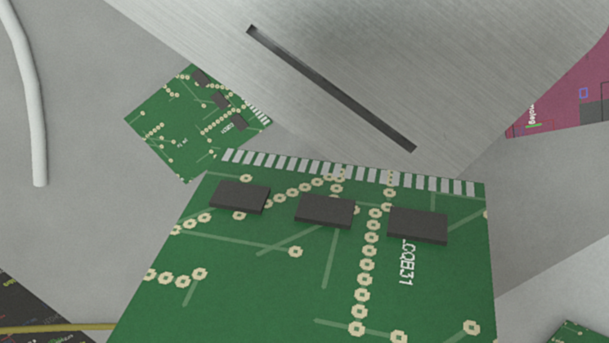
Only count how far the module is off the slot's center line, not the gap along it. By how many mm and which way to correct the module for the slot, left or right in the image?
2.7 mm left
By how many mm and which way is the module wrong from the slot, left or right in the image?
2.7 mm right
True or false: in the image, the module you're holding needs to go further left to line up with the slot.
True
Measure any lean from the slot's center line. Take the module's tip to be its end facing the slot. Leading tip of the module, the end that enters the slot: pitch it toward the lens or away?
Away
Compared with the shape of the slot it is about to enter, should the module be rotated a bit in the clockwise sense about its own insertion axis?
Yes
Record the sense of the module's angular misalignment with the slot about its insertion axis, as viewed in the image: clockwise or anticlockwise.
anticlockwise
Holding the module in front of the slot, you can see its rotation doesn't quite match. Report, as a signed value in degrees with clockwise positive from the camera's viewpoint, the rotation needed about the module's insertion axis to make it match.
+35 degrees
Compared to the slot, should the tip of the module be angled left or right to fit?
Left.
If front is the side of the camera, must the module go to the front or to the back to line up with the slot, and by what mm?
To the front, 3.8 mm.
